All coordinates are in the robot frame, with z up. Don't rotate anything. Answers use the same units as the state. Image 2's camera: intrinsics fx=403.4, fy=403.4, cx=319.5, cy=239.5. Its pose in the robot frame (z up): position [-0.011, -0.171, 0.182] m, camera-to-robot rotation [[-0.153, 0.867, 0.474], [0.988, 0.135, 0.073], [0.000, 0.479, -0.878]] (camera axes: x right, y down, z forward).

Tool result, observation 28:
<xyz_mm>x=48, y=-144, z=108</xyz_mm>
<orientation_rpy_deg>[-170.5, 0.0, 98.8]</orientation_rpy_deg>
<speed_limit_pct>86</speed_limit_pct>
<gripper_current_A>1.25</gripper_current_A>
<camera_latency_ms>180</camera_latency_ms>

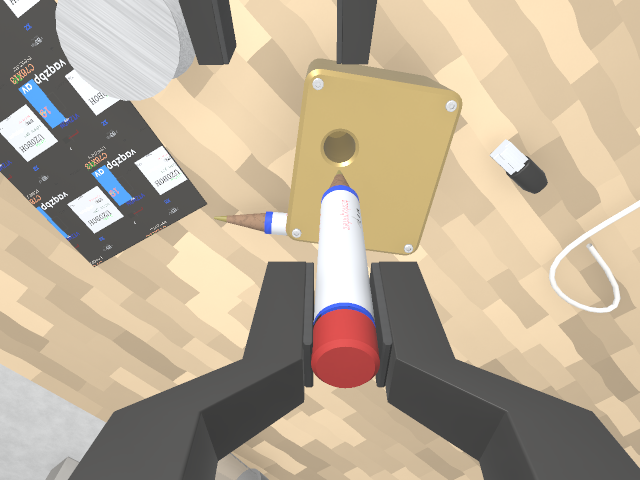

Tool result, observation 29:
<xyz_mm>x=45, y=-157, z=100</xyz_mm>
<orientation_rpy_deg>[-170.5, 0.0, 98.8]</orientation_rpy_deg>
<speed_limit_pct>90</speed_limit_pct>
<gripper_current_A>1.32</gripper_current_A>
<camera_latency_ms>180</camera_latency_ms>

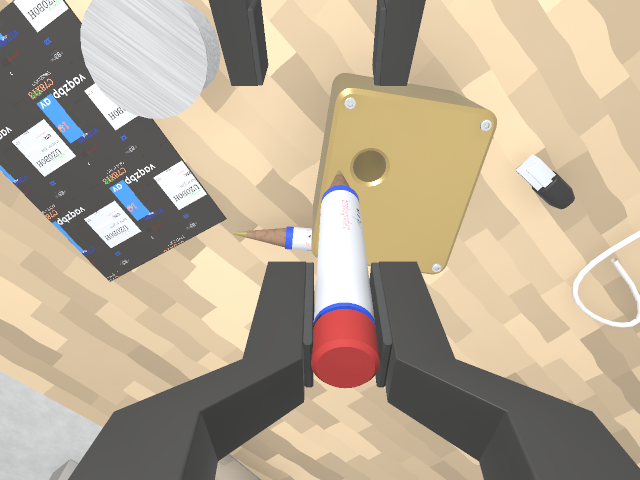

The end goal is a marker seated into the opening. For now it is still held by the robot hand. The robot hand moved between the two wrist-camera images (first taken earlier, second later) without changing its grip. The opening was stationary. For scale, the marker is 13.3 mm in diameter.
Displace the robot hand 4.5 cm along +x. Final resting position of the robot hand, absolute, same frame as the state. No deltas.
x=90, y=-157, z=100
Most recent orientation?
[-170.5, 0.0, 98.8]
